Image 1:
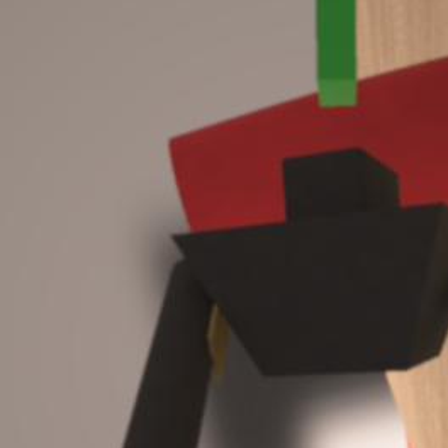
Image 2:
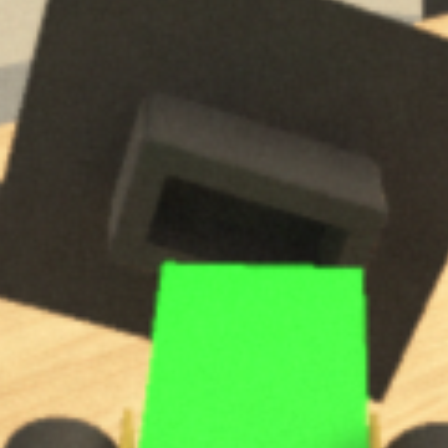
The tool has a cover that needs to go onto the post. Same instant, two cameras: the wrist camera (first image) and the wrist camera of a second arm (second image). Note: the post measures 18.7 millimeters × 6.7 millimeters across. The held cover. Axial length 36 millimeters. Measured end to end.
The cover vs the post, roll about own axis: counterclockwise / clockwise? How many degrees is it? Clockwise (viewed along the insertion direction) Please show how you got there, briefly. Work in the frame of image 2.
Across its leading end, its midline runs from (124, 199) to (366, 271)
Matched to the post, that would run from (119, 237) to (374, 235)
So it's rolled about 18° counterclockwise
So: counterclockwise, 18 degrees
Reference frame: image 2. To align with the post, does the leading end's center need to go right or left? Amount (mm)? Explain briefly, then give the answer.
Leading end at (247, 236), post at (262, 297)
Gap along the axis ≈ 13.1 mm
Pushed straight on, it lands at (243, 306)
Its miss has a component of 18.4 px left
Scale that way ≈ 10.42 px/mm
Offset = 18.4 / 10.42 = 1.8 mm
So: right, 1.8 mm
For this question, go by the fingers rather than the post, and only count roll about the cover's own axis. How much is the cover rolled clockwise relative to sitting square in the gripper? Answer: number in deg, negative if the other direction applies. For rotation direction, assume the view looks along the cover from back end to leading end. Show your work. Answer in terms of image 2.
Across its leading end, its midline runs from (124, 199) to (366, 271)
Square in the fingers, that would run from (119, 237) to (374, 235)
So it's rolled about 18° counterclockwise
So: -18
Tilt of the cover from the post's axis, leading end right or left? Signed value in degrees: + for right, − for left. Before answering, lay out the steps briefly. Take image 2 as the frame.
Leading end at (247, 236)
30 mm back along its center line: (238, 118)
If it were straight, that would be at (256, 103)
The difference has a component of 16.9 px left
At about 8.54 px/mm, that's 16.9 / 8.54 = 2.0 mm
Its back end leans asin(2.0 / 30) = 4° that way, so its leading end points right
So: 4
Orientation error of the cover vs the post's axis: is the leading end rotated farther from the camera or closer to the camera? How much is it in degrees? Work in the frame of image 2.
closer, 4 degrees
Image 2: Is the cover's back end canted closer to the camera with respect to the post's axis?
no
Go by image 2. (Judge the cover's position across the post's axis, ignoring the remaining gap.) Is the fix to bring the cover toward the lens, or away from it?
Toward the lens, 1.2 mm.
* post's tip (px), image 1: (337, 93)
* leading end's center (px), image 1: (344, 166)
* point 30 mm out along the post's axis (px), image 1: (339, 261)
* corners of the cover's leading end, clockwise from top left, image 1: (278, 158), (360, 145), (399, 173), (331, 182)
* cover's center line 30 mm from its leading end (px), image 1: (355, 332)
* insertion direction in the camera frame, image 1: [-0.01, -0.99, -0.12]
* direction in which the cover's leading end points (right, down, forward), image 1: [-0.07, -1.00, -0.06]
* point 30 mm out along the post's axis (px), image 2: (269, 147)
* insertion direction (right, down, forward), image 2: [-0.03, 0.70, -0.71]
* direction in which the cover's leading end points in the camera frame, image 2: [0.04, 0.65, -0.76]
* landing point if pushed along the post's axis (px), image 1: (343, 91)
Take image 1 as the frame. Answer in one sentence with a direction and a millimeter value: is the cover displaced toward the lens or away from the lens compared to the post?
It is displaced 1.8 mm toward the lens.
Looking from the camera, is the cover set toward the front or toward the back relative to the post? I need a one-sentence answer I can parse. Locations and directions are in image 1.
It is set toward the front.
